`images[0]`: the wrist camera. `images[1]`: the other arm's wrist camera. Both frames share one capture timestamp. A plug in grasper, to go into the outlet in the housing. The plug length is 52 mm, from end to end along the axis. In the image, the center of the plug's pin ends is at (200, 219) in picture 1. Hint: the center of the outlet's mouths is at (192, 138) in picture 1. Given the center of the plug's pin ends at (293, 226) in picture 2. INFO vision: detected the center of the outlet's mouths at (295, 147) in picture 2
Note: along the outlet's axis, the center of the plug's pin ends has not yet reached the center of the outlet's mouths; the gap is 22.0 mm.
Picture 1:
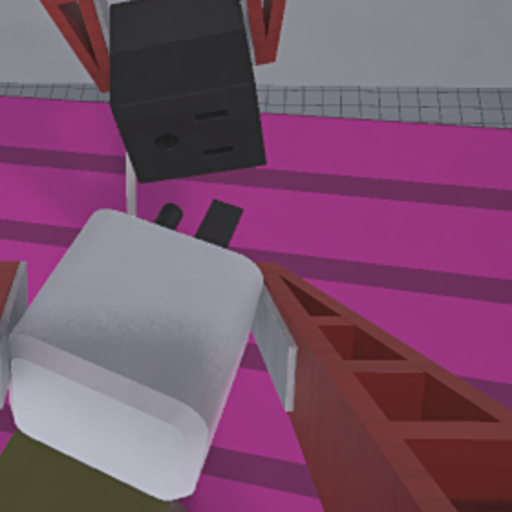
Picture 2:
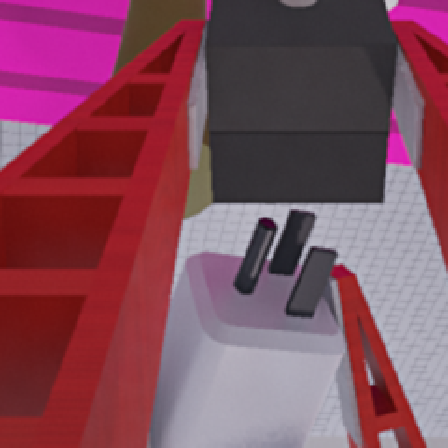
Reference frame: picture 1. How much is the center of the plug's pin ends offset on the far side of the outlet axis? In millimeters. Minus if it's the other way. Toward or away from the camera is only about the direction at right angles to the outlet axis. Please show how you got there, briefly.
Picture 1: tip at (200, 219), outlet at (192, 138)
Picture 2: tip at (293, 226), outlet at (295, 147)
Let g be the gap along the axis, d the offset away from picture 1's camera, and s the offset to the right in picture 1
s ≈ 0.0 mm
In picture 1 it looks 16.9 mm out along the axis: 0.76 g + 0.64 d = 16.9
In picture 2 it looks 15.9 mm out along the axis: 0.72 g - 0.68 d - 0.1 s = 15.9
Solving: g = 22.2 mm, d = 0.1 mm
Final answer: +0.1

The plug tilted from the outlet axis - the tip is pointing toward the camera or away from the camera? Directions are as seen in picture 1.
Away

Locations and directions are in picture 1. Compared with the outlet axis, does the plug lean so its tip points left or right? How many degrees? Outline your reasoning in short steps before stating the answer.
Tip at (200, 219)
50 mm back along its center line: (97, 422)
If it were straight, that would be at (225, 479)
The difference has a component of 118.7 px left
At about 6.31 px/mm, that's 118.7 / 6.31 = 18.8 mm
Its back end leans asin(18.8 / 50) = 22° that way, so its tip points right
Final answer: Right, 22°

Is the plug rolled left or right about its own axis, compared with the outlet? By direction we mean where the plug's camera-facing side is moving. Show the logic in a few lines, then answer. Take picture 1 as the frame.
Across its tip, its midline runs from (163, 206) to (238, 232)
Matched to the outlet, that would run from (163, 214) to (238, 224)
So it's rolled about 15° right
Final answer: Right
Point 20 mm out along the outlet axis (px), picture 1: (199, 211)
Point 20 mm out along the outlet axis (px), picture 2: (293, 219)
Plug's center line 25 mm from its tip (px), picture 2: (253, 327)
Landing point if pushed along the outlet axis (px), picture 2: (295, 147)
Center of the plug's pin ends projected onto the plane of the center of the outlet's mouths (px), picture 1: (192, 138)

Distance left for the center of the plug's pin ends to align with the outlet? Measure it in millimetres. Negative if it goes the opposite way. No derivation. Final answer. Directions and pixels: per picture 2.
0.0
